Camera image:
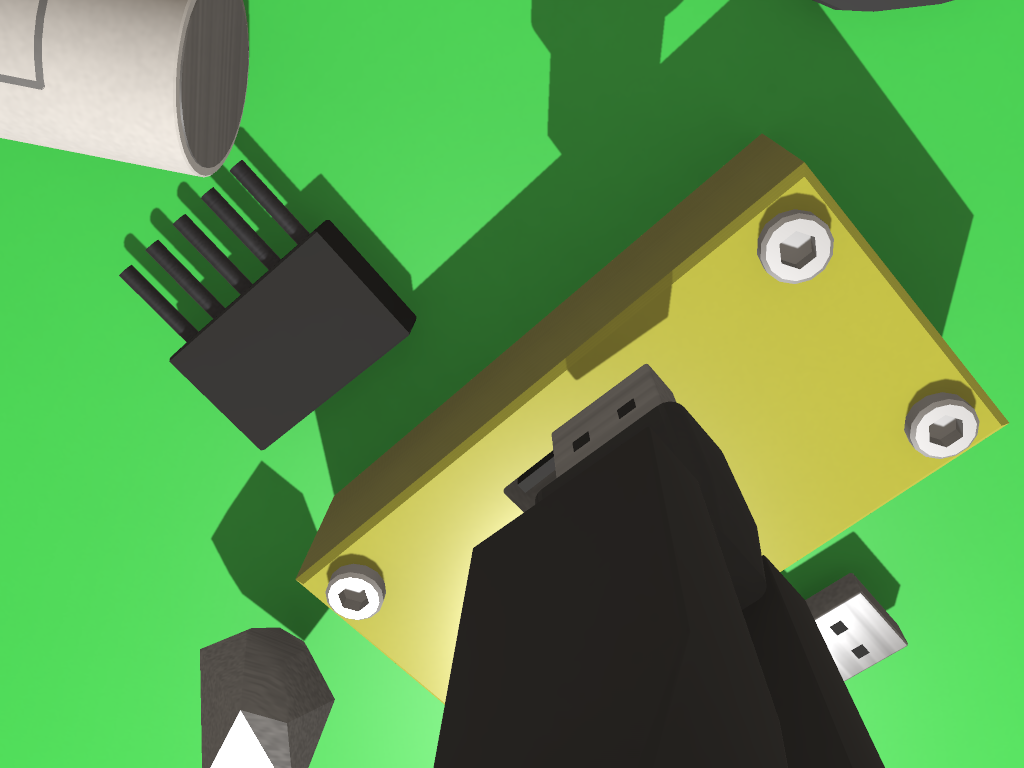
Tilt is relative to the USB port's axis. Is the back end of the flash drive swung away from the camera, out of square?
Yes
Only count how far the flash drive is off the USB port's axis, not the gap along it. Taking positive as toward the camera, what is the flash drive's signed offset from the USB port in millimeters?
+10 mm
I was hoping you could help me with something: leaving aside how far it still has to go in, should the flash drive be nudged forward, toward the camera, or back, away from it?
back
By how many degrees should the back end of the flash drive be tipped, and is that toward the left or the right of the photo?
4°, toward the left.
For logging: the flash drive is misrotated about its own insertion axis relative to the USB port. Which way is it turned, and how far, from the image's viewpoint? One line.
clockwise 3 degrees
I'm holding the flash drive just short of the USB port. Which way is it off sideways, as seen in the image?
Right.
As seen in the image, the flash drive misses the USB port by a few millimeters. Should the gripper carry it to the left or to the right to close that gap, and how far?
To the left, 6 mm
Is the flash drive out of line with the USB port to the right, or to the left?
right
